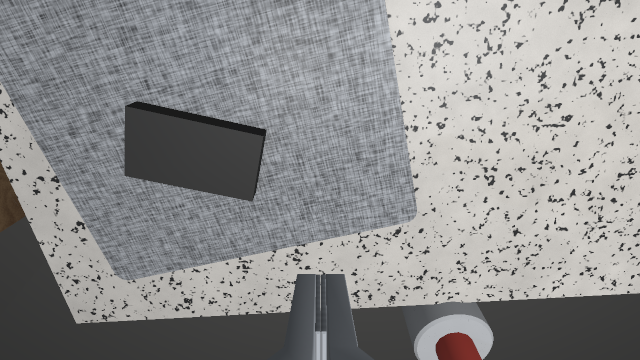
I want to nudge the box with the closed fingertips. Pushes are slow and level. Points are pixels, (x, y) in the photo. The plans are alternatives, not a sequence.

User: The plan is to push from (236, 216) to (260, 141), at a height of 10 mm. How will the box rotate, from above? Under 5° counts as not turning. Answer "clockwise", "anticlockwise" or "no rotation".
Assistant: anticlockwise

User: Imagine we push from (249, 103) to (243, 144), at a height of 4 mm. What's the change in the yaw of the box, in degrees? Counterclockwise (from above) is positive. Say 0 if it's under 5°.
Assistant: -19

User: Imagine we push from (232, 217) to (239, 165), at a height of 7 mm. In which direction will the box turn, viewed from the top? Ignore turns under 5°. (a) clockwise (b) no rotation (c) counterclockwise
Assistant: c

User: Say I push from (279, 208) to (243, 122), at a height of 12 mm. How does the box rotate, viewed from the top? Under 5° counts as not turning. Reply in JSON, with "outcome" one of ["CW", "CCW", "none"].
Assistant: {"outcome": "CCW"}

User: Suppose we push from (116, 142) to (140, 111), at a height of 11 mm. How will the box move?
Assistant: It slides, and turns clockwise by about 20° (seen from above).

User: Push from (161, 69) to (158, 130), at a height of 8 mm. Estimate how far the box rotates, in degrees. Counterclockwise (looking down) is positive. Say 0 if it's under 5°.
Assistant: 21

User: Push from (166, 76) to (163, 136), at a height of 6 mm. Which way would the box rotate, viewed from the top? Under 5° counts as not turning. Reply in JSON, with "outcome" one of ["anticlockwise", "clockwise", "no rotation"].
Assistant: {"outcome": "anticlockwise"}

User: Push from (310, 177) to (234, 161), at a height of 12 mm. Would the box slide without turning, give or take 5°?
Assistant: Yes

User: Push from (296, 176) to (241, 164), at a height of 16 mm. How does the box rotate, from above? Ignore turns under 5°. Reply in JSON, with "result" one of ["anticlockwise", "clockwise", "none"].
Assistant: {"result": "none"}

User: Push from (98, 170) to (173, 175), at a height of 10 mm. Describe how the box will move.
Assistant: It slides, and turns counterclockwise by about 15° (seen from above).

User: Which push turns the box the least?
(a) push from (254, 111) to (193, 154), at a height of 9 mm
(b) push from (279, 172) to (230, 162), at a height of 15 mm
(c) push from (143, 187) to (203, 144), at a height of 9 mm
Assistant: (b)
